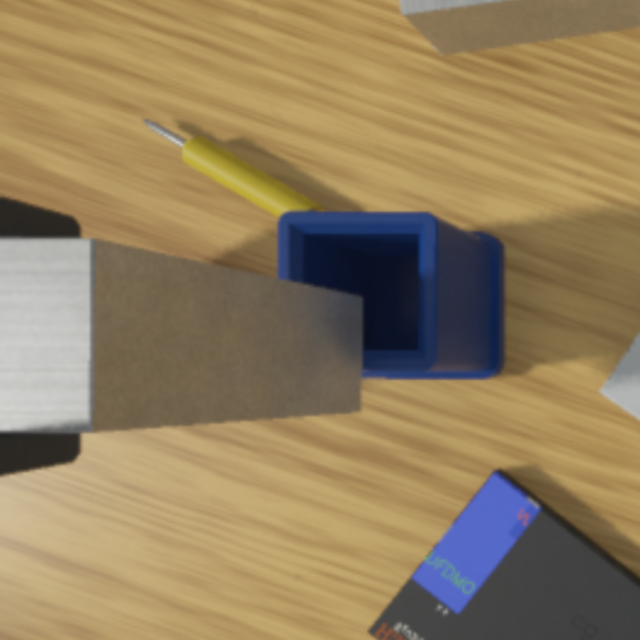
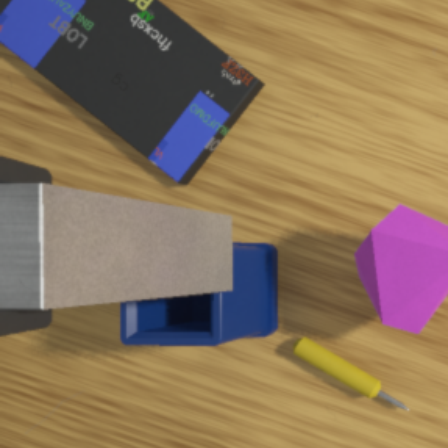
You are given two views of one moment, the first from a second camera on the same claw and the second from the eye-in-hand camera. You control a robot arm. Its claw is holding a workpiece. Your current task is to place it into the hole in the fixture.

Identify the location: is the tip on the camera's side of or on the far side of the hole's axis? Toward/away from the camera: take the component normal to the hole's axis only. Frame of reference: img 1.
Far side
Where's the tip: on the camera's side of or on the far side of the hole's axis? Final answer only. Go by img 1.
Far side
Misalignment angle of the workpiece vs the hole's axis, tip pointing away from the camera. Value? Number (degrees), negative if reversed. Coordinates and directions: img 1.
1
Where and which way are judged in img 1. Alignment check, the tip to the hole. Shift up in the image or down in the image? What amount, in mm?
Up, 15.1 mm
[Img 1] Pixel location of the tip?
(304, 354)
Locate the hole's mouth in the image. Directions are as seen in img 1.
(356, 290)
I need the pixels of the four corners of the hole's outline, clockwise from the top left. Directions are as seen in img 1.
(297, 231), (415, 232), (415, 349), (296, 349)
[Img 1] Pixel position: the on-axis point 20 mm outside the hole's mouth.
(305, 279)
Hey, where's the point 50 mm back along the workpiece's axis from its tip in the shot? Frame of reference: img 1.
(126, 343)
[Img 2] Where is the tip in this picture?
(196, 253)
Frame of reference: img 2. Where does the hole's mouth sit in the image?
(170, 294)
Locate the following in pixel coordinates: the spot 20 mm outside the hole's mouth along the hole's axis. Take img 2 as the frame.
(128, 298)
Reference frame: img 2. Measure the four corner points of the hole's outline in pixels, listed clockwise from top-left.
(132, 256), (207, 257), (207, 332), (132, 332)
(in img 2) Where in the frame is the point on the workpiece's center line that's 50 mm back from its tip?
(73, 249)
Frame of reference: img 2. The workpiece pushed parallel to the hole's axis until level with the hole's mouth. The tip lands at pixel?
(199, 253)
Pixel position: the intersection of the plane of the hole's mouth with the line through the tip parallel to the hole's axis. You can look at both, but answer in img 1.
(309, 354)
